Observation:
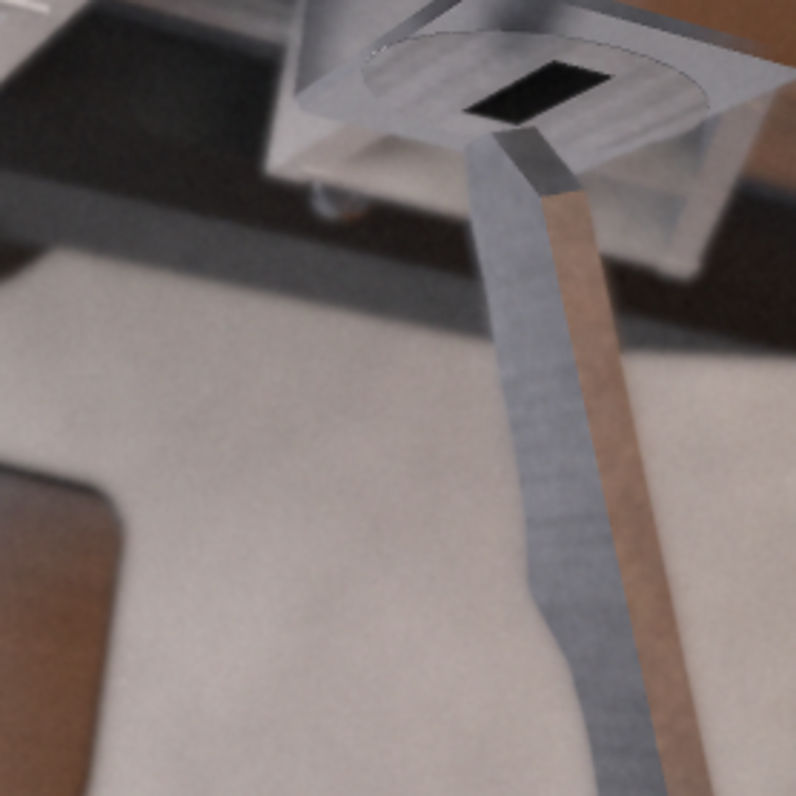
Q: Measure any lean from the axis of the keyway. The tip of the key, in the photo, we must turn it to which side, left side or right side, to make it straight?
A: right
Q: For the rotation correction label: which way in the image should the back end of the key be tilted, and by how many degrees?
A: Left, 19°
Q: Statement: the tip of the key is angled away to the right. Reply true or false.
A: false
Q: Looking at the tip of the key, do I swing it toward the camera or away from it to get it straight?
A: Away
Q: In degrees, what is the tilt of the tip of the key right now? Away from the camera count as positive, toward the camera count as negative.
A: -10°
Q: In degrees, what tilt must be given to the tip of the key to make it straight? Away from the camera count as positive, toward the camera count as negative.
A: +10°
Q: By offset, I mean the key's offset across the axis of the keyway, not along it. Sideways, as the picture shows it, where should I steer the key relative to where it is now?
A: Further right
